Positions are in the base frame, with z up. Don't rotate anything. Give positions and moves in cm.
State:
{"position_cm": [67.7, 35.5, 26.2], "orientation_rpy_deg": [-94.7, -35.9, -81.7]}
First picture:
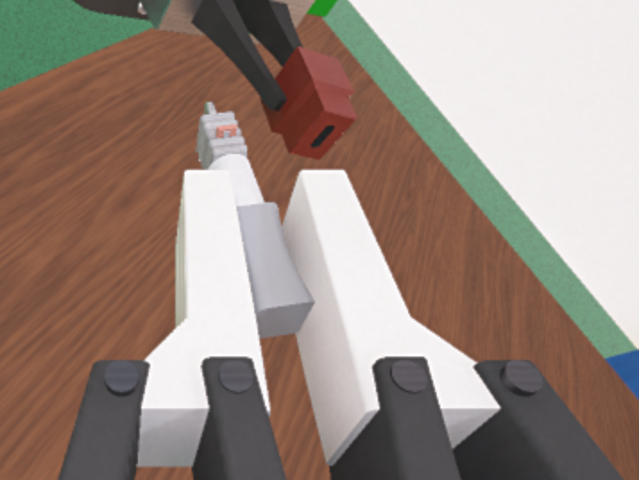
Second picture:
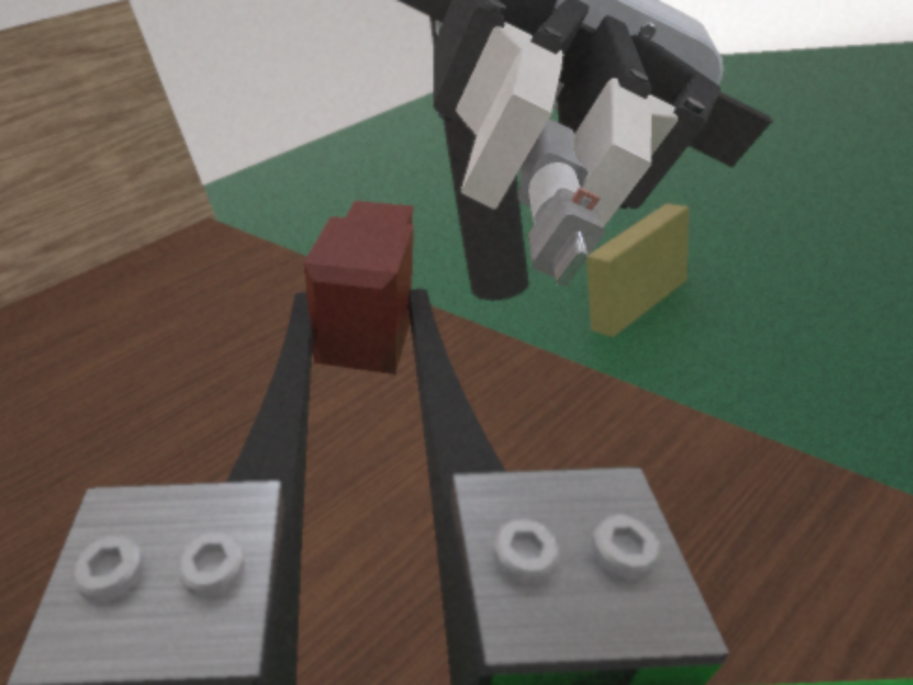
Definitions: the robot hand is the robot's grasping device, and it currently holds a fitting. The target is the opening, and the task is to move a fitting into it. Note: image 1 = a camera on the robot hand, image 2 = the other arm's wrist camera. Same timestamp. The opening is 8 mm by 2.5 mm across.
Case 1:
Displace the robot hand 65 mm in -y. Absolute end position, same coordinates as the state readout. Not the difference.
[67.7, 29.0, 26.2]
